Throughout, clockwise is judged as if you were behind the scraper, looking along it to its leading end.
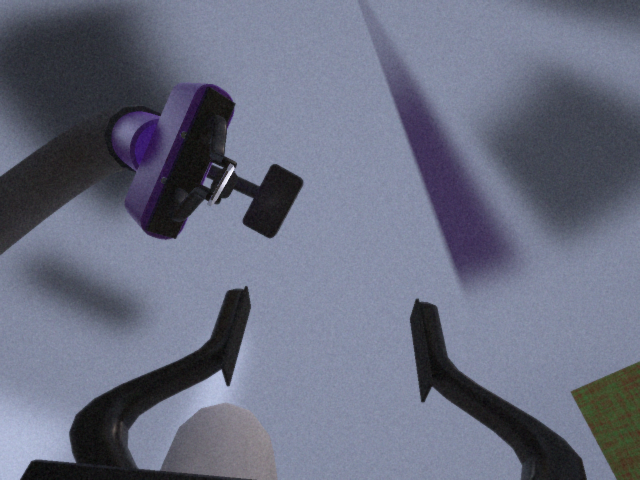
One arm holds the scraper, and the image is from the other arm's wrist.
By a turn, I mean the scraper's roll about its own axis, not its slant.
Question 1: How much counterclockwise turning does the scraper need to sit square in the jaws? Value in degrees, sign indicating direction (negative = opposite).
-5
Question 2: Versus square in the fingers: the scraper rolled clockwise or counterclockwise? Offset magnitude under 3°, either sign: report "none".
counterclockwise
